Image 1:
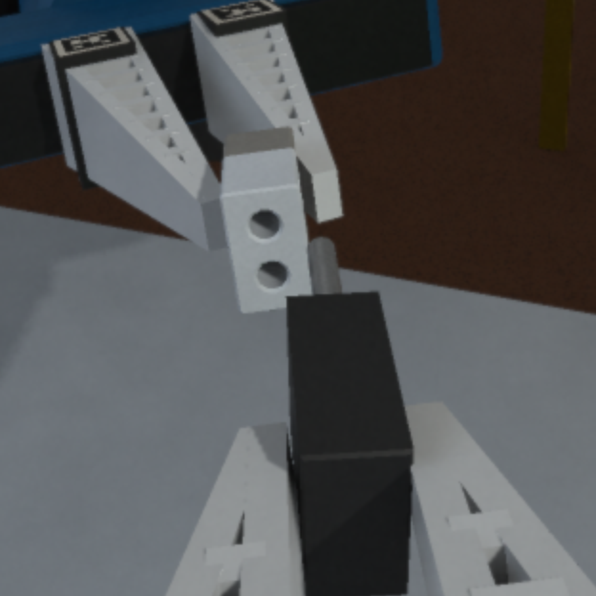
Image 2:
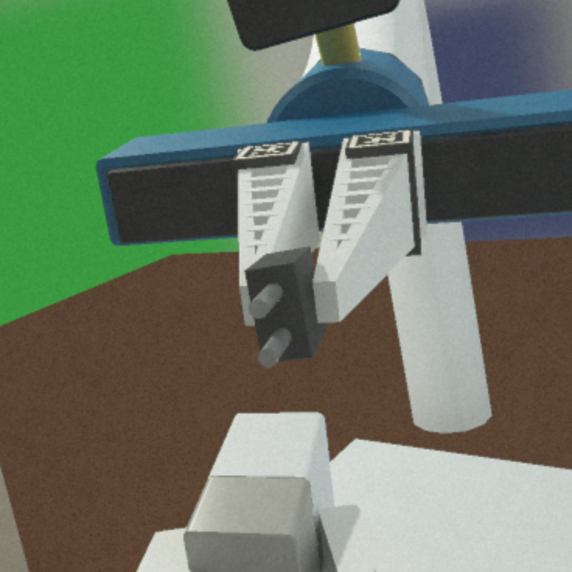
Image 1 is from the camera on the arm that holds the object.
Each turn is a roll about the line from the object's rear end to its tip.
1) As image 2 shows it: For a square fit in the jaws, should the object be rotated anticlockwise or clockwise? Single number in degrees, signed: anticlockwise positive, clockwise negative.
-6
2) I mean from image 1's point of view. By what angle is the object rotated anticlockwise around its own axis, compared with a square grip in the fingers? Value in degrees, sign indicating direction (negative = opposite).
-6
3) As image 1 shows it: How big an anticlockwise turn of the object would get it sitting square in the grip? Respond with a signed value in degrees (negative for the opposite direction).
6
